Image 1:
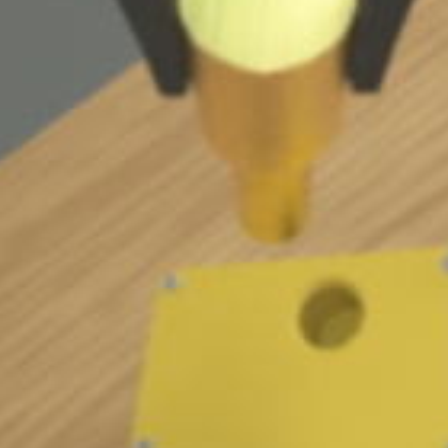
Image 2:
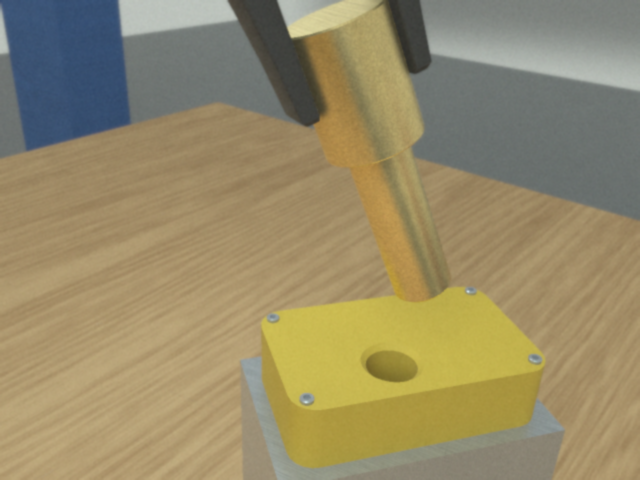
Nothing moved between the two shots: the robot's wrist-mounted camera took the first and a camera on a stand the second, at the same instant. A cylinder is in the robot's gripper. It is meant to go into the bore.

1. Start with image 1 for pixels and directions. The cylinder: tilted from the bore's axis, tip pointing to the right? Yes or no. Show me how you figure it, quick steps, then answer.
Tip at (273, 211)
50 mm back along its center line: (270, 113)
If it were straight, that would be at (184, 102)
The difference has a component of 82.4 px to the right
At about 4.59 px/mm, that's 82.4 / 4.59 = 18.0 mm
Its top leans asin(18.0 / 50) = 21° that way, so its tip points to the left
=> no
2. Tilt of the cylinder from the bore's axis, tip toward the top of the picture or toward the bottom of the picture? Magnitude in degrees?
up, 6 deg
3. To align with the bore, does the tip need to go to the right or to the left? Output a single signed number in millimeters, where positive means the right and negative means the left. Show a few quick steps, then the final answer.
Tip at (273, 211), bore at (326, 314)
Gap along the axis ≈ 39.3 mm
Pushed straight in, it lands at (323, 272)
Its miss has a component of 1.5 px to the left
Scale that way ≈ 3.33 px/mm
Offset = 1.5 / 3.33 = 0.5 mm
=> +0.5
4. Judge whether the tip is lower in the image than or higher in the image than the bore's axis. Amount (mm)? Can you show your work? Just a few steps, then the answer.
Tip at (273, 211), bore at (326, 314)
Gap along the axis ≈ 39.3 mm
Pushed straight in, it lands at (323, 272)
Its miss has a component of 42.5 px toward the top of the picture
Scale that way ≈ 3.26 px/mm
Offset = 42.5 / 3.26 = 13.0 mm
=> higher, 13.0 mm
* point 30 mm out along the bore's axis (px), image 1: (288, 272)
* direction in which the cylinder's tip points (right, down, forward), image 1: [0.01, 0.49, 0.87]
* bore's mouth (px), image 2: (392, 361)
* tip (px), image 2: (423, 286)
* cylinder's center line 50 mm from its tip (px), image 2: (376, 147)
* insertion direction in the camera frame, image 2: [-0.04, 0.89, 0.46]
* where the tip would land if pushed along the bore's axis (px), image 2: (411, 383)
